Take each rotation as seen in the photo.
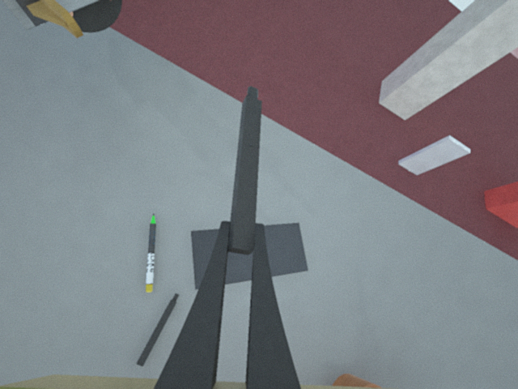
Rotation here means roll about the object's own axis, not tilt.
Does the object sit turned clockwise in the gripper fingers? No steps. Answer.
yes

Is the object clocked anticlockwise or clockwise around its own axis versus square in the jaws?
clockwise
